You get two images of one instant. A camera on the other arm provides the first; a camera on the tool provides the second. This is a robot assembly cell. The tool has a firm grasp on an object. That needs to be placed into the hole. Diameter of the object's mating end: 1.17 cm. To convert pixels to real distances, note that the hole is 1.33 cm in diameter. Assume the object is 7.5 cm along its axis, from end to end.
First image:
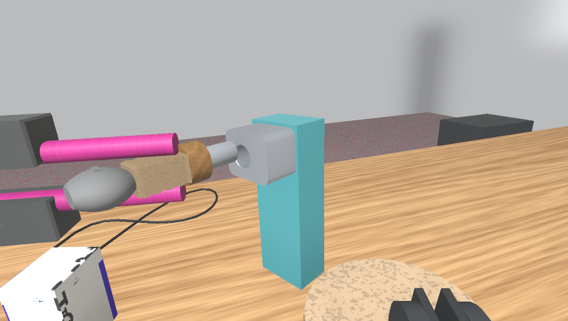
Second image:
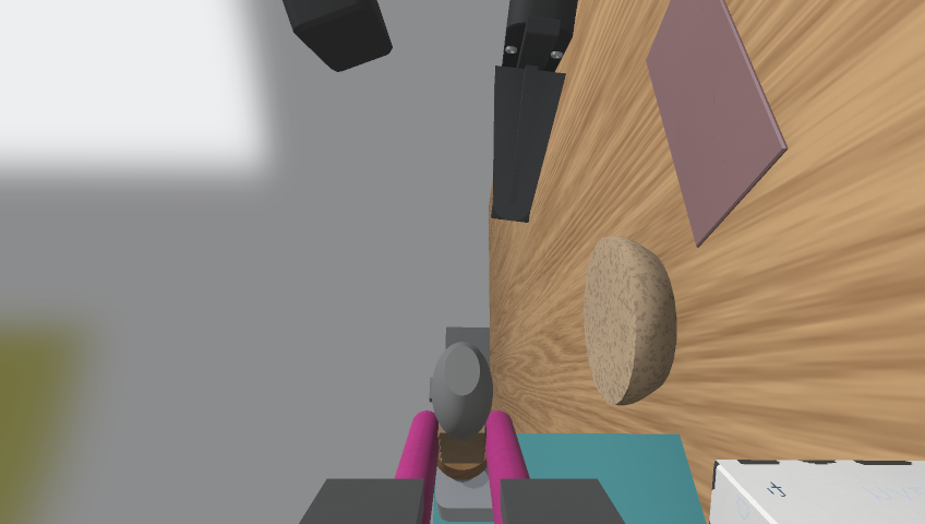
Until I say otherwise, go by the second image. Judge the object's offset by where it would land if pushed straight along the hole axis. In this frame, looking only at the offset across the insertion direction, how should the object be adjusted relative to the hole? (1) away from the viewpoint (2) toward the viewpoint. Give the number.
1
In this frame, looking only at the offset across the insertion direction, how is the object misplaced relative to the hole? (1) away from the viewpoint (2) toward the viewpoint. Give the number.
2
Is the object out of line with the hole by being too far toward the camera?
Yes
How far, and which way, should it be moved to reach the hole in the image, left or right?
4.5 mm right
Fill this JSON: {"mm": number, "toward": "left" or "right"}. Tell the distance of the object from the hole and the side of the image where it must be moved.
{"mm": 4.5, "toward": "right"}
